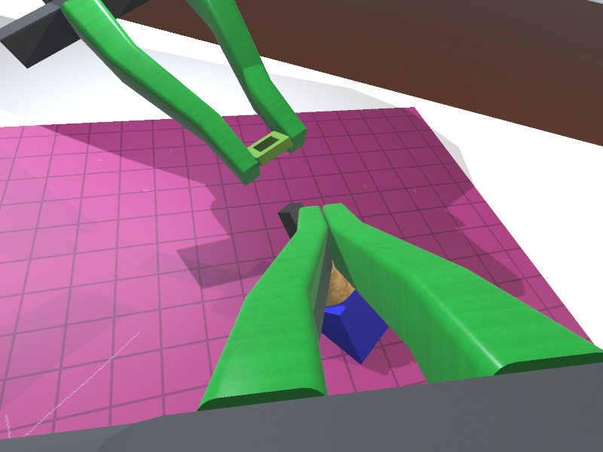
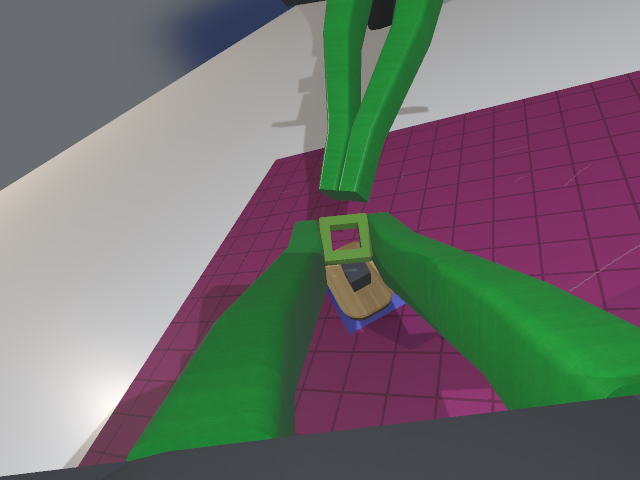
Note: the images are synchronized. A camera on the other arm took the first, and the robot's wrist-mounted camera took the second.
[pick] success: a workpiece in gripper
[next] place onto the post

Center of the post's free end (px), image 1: (289, 207)
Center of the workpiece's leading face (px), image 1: (270, 152)
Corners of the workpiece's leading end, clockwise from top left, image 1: (247, 158), (277, 138), (293, 145), (261, 166)
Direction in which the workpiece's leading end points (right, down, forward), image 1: [0.40, 0.74, 0.55]
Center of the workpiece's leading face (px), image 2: (345, 241)
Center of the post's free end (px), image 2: (355, 267)
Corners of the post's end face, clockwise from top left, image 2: (340, 263), (359, 253), (370, 271), (351, 282)
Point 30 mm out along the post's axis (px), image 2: (351, 251)
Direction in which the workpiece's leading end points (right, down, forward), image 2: [0.05, 0.43, 0.90]
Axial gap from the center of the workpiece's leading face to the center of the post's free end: 28 mm
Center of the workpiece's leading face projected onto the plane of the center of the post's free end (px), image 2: (349, 258)
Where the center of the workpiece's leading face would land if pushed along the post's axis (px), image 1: (296, 207)
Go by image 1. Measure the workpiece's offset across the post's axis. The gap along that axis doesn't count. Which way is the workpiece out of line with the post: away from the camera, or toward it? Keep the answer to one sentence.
It is out of line toward the camera.
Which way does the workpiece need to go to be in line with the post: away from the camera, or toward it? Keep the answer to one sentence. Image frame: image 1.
It needs to go away from the camera.
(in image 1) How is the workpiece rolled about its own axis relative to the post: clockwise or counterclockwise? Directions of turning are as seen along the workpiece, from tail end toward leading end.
Clockwise
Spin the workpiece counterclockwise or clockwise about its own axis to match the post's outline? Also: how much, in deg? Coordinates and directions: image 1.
22.2° counterclockwise
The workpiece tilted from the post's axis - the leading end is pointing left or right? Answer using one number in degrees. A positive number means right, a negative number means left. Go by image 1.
+2.3
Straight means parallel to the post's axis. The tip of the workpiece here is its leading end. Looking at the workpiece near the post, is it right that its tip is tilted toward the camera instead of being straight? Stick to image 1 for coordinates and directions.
No
